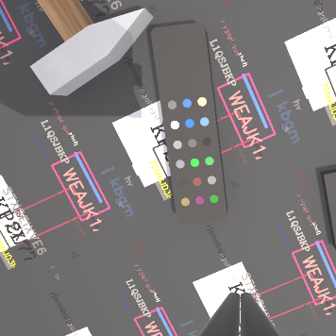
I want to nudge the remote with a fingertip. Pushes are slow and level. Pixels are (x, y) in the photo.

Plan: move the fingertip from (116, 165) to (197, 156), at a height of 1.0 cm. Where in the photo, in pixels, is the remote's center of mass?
(192, 127)

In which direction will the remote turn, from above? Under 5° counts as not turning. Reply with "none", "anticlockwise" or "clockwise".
anticlockwise
